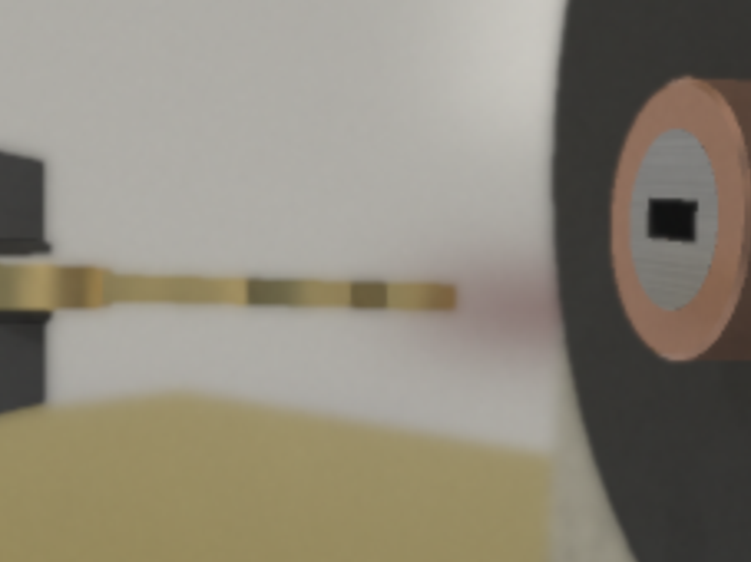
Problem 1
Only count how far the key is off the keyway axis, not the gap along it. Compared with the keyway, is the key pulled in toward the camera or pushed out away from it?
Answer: Pushed out

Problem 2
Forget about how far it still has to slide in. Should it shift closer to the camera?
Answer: Yes

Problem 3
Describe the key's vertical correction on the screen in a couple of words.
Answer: Move it up

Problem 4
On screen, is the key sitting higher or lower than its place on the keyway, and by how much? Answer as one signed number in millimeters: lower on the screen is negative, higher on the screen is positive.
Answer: -6.0 mm

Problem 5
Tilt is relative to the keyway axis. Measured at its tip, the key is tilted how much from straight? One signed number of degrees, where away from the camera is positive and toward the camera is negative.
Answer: -12.0°

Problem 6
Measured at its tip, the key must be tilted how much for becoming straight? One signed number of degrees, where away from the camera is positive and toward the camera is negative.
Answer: +12.0°

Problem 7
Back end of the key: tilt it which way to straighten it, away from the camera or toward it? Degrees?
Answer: Toward the camera, 12.0°
